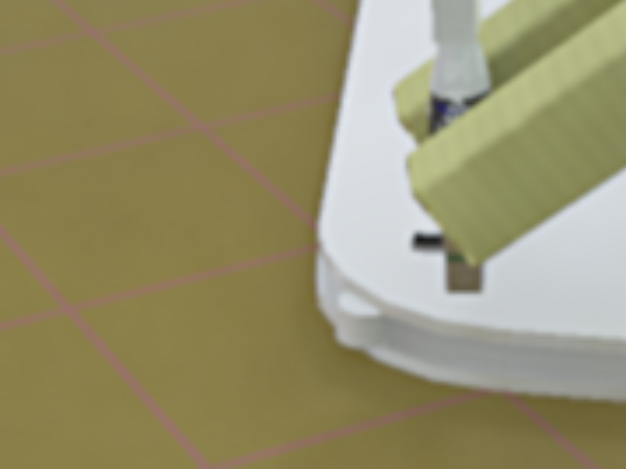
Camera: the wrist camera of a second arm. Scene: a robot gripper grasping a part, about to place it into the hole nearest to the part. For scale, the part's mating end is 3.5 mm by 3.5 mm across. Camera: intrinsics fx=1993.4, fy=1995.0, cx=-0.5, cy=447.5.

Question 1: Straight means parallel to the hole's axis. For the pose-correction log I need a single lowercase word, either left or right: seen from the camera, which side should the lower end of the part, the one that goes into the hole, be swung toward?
left
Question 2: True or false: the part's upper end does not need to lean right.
false
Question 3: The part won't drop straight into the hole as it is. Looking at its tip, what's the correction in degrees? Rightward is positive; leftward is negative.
-7°
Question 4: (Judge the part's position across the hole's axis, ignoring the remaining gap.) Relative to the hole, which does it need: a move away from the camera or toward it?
away
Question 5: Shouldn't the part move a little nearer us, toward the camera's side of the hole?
No
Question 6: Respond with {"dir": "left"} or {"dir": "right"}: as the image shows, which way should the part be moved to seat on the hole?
{"dir": "left"}
